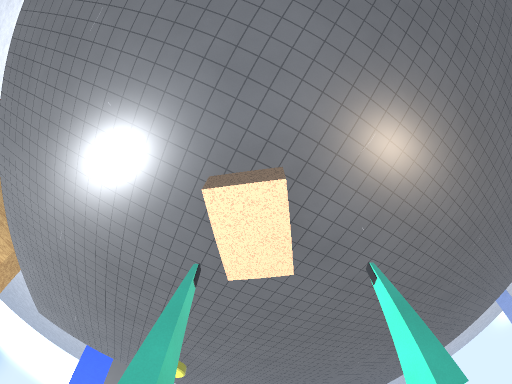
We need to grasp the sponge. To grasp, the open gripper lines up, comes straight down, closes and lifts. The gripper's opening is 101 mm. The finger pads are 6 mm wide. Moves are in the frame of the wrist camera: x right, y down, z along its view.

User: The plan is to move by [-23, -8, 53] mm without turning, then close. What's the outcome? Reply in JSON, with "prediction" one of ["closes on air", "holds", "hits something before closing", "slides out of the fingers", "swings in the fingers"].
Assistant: {"prediction": "holds"}

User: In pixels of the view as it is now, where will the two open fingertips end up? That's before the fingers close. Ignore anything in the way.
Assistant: [188, 235] and [312, 238]

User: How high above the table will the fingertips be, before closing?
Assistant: 23 mm

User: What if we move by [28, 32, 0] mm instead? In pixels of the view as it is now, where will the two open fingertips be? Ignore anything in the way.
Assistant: [248, 315] and [394, 304]

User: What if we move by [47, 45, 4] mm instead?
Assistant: [278, 328] and [409, 311]
